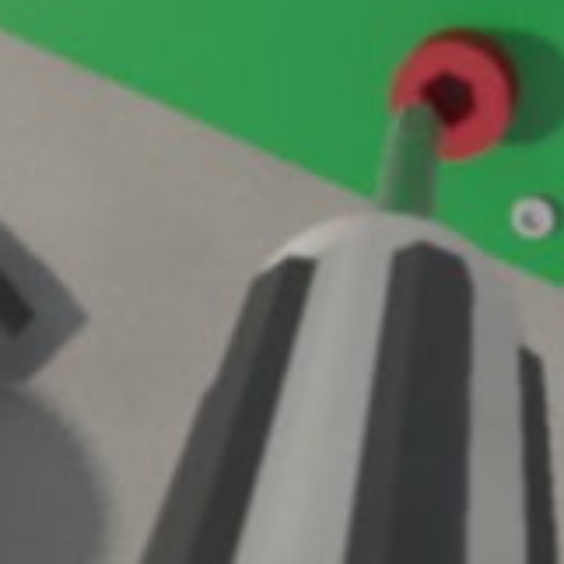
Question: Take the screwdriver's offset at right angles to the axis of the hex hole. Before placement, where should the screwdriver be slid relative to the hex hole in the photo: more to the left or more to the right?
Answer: It should be slid more to the right.
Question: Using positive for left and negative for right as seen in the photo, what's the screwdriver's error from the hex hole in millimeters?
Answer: +1 mm
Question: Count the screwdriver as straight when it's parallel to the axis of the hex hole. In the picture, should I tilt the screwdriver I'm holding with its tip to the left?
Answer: No
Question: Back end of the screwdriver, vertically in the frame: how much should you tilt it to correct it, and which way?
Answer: 2.6°, down
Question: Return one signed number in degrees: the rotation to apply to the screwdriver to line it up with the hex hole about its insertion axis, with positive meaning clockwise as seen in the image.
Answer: 22.1
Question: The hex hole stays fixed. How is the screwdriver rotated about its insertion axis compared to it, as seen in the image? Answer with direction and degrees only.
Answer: counterclockwise 22.1 degrees
